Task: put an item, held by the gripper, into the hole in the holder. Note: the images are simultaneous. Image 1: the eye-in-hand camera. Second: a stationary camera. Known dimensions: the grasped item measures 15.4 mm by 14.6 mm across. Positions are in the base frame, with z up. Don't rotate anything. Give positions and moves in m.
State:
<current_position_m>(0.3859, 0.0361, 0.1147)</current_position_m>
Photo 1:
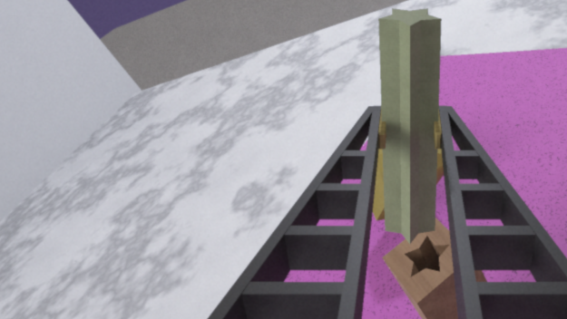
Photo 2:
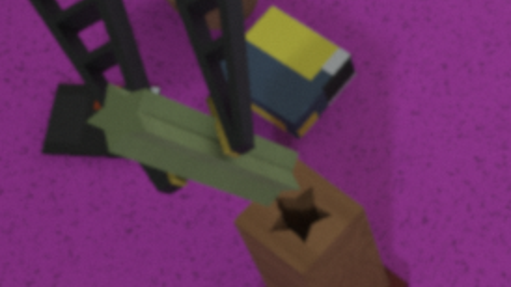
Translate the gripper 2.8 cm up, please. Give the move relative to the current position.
(0.0000, 0.0000, 0.0280)
